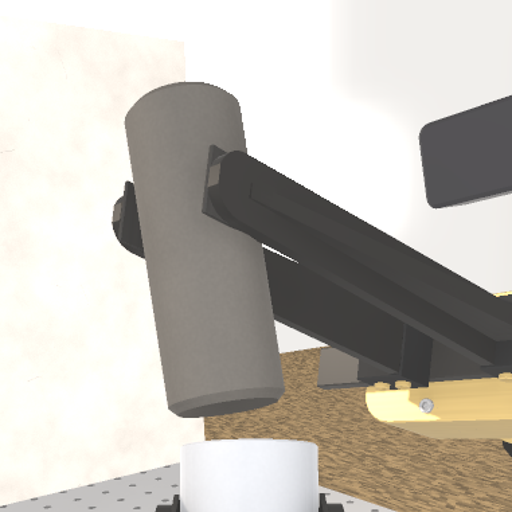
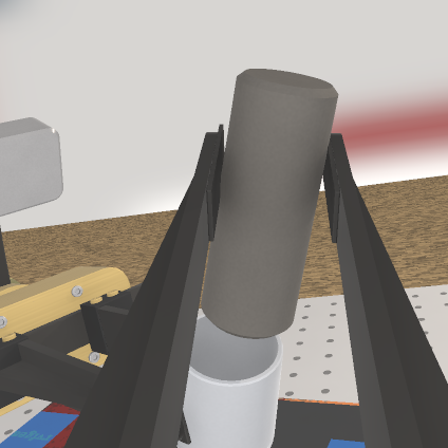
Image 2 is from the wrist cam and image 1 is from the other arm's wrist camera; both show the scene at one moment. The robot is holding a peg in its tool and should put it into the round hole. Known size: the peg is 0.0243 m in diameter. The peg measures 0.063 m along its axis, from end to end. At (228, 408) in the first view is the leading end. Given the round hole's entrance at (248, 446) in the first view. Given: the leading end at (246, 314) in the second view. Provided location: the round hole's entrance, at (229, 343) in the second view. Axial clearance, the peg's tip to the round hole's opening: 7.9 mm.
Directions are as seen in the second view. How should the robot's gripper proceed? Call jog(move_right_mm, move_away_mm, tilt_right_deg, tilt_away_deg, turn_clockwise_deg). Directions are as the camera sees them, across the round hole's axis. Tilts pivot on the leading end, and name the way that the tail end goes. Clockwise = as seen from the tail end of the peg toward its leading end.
jog(-3.8, -2.1, -5, -7, 0)
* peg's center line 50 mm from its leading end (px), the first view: (191, 169)
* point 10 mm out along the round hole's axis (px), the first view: (248, 397)
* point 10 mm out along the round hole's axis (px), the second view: (232, 312)
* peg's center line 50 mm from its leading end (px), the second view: (279, 129)
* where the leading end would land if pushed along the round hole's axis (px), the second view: (244, 339)
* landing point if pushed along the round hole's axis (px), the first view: (228, 446)

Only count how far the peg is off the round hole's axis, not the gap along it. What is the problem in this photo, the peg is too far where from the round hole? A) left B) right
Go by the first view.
A

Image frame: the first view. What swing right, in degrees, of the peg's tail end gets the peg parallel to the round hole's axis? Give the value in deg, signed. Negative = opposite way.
8
